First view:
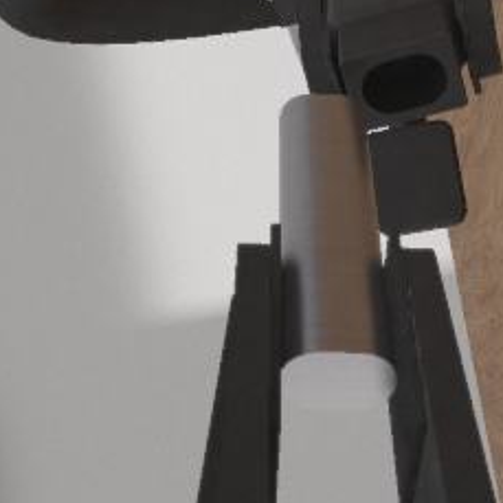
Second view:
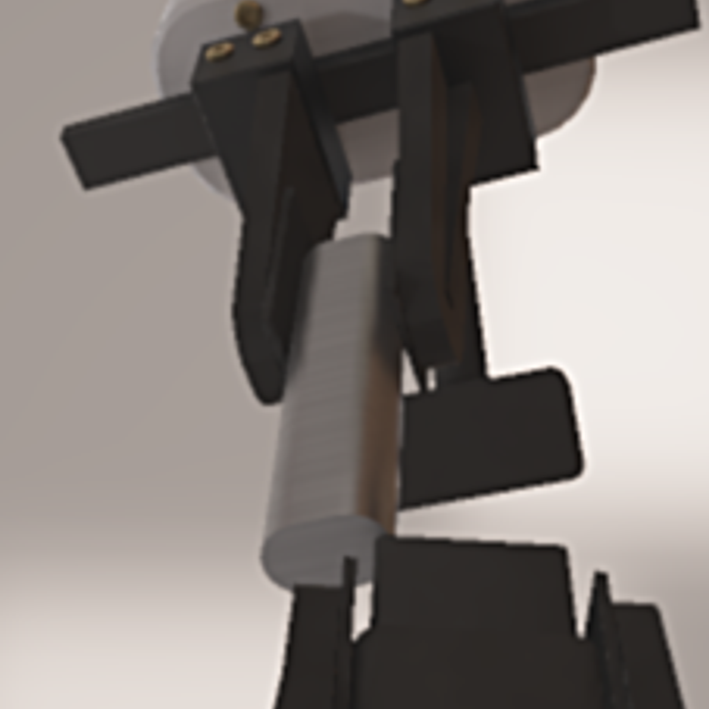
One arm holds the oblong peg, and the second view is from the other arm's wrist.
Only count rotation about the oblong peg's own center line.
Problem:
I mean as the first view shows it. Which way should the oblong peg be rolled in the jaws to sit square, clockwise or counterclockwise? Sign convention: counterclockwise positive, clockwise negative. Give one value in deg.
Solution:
0
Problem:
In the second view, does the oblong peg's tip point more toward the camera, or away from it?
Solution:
toward
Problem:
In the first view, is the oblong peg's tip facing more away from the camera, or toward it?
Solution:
away
